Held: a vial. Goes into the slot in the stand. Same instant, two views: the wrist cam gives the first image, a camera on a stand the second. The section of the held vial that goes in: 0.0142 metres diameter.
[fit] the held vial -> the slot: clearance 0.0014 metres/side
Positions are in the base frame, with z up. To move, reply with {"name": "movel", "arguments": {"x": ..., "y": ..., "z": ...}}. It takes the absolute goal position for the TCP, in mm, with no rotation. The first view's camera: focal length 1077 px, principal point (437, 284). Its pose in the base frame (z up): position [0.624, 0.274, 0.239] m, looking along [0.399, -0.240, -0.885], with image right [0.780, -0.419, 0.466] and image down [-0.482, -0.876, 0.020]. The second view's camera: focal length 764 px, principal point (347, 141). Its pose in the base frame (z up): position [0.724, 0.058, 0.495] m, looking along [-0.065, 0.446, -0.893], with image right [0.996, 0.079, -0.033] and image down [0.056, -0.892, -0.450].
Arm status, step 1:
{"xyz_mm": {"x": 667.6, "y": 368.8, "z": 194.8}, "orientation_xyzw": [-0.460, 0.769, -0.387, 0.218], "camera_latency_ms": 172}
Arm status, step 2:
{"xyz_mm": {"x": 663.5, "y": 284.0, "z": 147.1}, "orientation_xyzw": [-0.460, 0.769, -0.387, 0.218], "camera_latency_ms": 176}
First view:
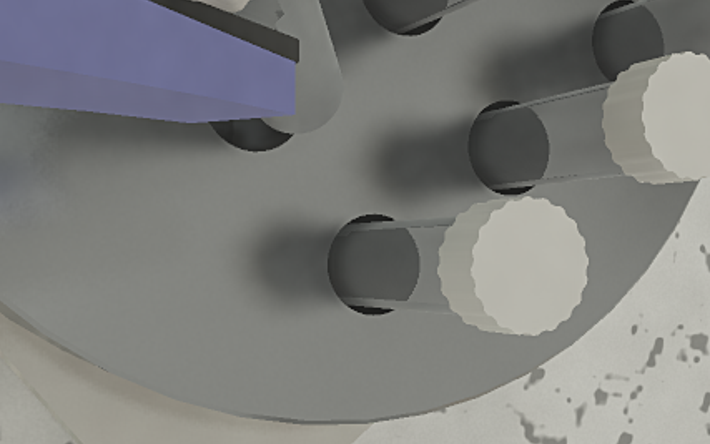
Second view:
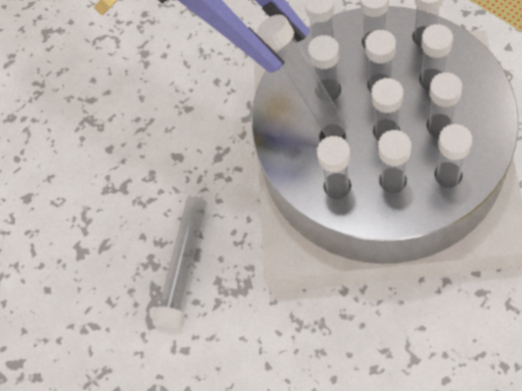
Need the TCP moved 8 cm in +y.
{"name": "movel", "arguments": {"x": 663.5, "y": 364.0, "z": 147.1}}
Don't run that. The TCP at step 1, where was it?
{"x": 667.6, "y": 368.8, "z": 194.8}
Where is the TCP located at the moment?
{"x": 663.5, "y": 284.0, "z": 147.1}
